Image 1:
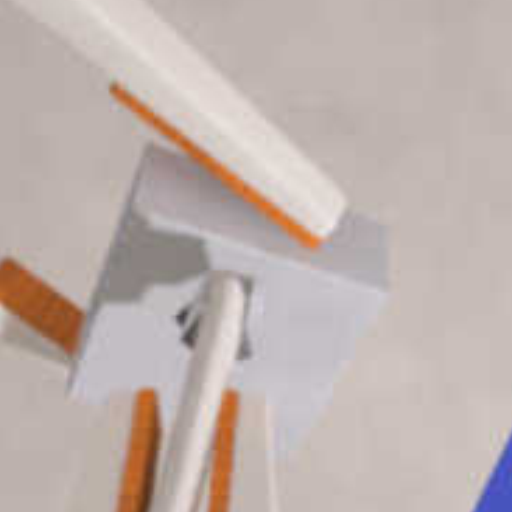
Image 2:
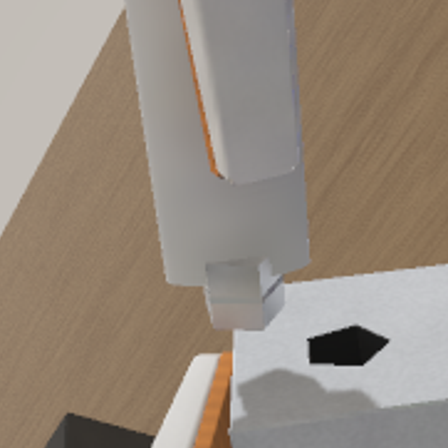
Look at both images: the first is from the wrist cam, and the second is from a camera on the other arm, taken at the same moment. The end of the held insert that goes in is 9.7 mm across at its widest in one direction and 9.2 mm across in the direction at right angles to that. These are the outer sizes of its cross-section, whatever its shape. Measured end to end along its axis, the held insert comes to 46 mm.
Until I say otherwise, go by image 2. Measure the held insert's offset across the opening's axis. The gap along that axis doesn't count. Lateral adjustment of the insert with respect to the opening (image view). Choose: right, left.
Right

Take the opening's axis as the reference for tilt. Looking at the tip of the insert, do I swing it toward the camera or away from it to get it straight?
Toward

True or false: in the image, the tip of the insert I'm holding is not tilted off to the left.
False

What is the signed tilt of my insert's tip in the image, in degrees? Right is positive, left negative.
-4°

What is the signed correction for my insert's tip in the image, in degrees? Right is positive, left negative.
4°

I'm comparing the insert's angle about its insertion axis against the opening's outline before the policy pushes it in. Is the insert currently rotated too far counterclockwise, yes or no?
Yes.

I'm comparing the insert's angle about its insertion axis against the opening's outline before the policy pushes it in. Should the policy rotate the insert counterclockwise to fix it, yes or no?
No.

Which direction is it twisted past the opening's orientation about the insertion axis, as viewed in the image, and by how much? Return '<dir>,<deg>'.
counterclockwise,10
